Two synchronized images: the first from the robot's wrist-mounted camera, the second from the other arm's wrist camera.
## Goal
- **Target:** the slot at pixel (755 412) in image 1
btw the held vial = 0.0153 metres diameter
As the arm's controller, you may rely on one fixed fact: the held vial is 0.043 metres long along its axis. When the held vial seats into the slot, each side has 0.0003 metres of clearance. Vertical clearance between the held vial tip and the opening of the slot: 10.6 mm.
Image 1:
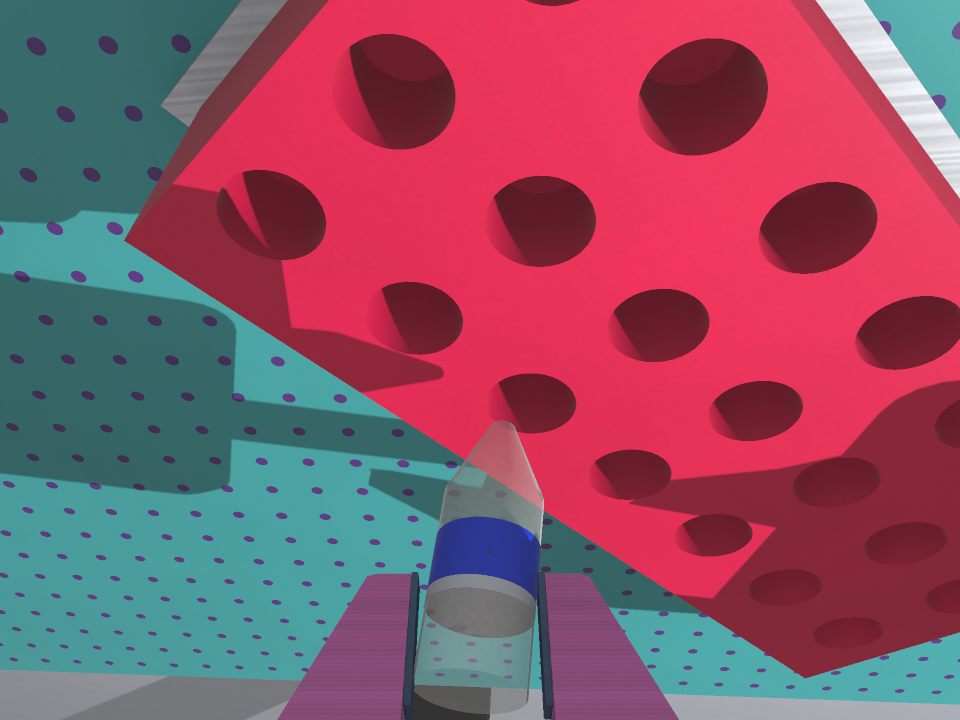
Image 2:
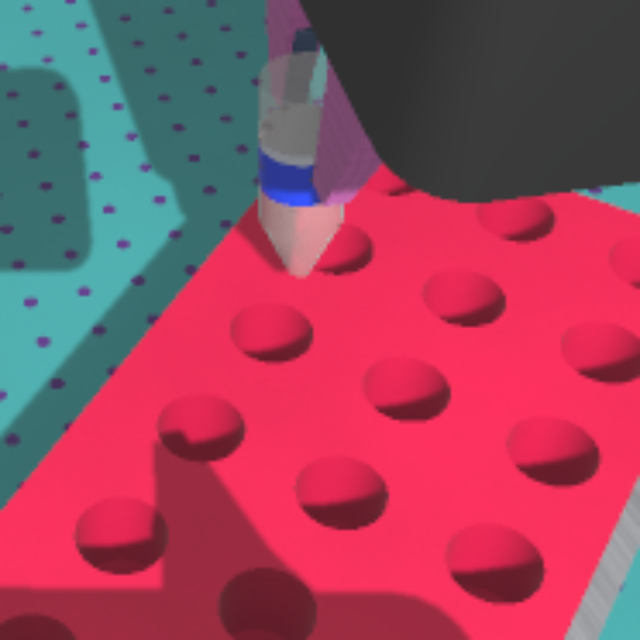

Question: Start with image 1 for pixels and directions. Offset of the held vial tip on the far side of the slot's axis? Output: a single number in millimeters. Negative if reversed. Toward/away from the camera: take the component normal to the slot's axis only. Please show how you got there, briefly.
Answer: Image 1: tip at [503, 427], slot at [755, 412]
Image 2: tip at [299, 270], slot at [341, 492]
Let g be the gap along the axis, d the offset away from image 1's camera, and s the offset to the right in image 1
s ≈ -41.9 mm
In image 1 it looks -5.3 mm out along the axis: 0.77 g + 0.63 d + 0.11 s = -5.3
In image 2 it looks 39.2 mm out along the axis: 0.61 g - 0.5 d - 0.62 s = 39.2
Solving: g = 10.4 mm, d = -13.8 mm
=> -13.8
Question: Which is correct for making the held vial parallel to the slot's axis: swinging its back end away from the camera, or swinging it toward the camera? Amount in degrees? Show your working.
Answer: If it were straight, the held vial would be seen about 50° from end-on
It's seen about 53° from end-on
Its back end leans 53 - 50 = 3° away from the camera, so its tip points toward the camera
=> toward, 3°
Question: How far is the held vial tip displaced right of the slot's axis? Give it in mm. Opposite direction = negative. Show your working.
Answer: Tip at [503, 427], slot at [755, 412]
Gap along the axis ≈ 10.6 mm
Pushed straight in, it lands at [505, 380]
Its miss has a component of 245.6 px left
Scale that way ≈ 5.87 px/mm
Offset = 245.6 / 5.87 = 41.8 mm
=> -41.8
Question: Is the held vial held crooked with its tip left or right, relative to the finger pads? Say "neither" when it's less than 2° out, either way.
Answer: right
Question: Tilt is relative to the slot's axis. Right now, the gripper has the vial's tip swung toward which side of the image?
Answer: Right
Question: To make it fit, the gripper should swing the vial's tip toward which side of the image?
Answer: Left
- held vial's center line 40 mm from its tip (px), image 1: [472, 669]
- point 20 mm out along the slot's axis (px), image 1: [777, 507]
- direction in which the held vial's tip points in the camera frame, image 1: [0.12, -0.74, 0.66]
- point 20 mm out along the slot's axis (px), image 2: [355, 418]
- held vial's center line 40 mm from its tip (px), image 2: [305, 91]
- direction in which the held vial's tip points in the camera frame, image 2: [0.10, 0.71, 0.70]
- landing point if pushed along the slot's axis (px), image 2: [293, 309]
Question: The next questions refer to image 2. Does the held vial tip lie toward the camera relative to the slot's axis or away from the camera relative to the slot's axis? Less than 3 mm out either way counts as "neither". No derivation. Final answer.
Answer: away
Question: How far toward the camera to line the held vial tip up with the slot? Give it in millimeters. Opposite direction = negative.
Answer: 41.9
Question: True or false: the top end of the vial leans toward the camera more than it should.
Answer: False
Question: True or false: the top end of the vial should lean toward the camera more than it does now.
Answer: True
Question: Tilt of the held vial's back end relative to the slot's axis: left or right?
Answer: left
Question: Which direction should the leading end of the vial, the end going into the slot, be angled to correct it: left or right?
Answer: left
